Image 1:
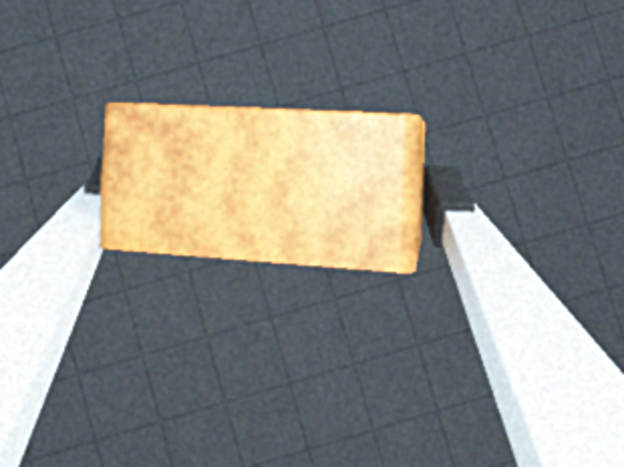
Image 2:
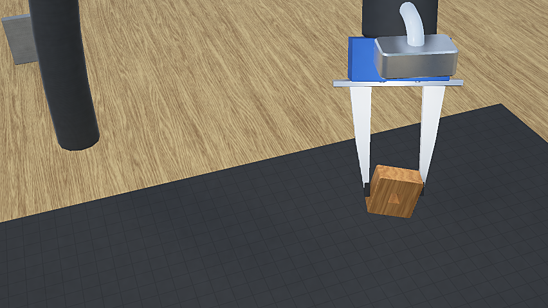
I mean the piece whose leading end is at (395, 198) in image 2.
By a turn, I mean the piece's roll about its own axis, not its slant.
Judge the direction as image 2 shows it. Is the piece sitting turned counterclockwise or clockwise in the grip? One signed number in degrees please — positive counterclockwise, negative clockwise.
-11
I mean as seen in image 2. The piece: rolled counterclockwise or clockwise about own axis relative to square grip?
clockwise
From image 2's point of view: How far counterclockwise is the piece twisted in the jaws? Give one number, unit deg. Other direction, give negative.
-11
